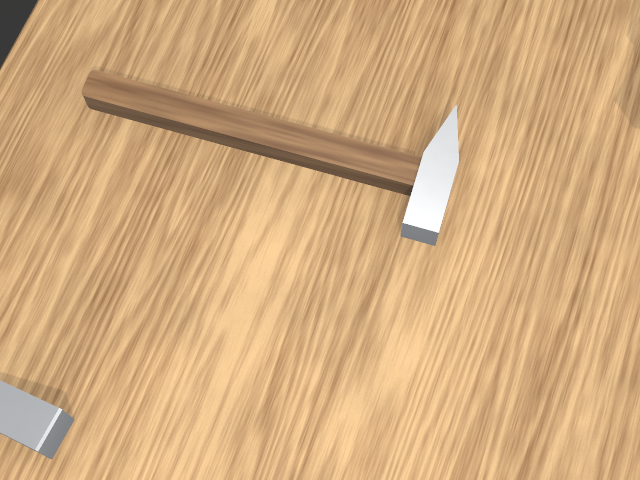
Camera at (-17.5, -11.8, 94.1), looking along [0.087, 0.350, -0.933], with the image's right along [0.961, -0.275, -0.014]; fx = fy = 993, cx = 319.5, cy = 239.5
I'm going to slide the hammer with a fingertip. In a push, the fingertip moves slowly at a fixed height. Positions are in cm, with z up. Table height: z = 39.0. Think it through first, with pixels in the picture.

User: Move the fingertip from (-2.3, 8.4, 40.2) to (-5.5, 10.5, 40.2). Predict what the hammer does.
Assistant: Center of mass: (406, 176)
Path: (486, 195) to (422, 177)
Looking along the push, its line passes 0.1 cm right of the center of mass.
That leaves almost no lever to turn it.
Answer: It slides along with almost no turn.
